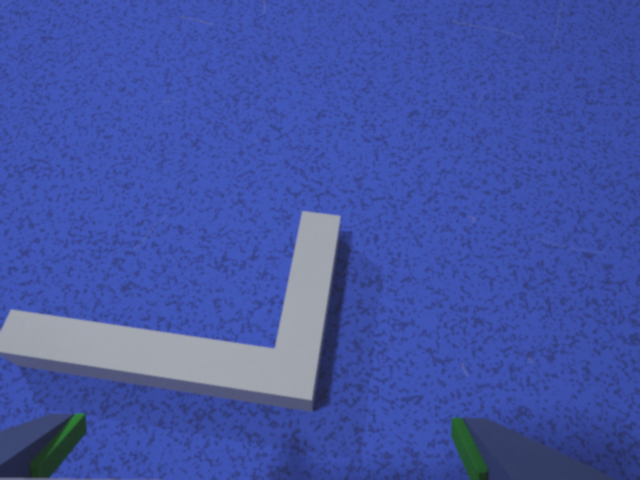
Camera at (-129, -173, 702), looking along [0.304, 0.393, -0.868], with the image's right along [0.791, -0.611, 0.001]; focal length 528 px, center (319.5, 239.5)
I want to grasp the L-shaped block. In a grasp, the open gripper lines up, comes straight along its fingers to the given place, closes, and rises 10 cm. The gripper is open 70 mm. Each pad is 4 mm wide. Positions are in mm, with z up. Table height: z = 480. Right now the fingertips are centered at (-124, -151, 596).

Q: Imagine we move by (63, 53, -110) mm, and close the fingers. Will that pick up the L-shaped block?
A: Yes.

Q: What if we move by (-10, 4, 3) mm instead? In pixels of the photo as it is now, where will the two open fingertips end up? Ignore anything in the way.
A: (21, 437) and (401, 441)
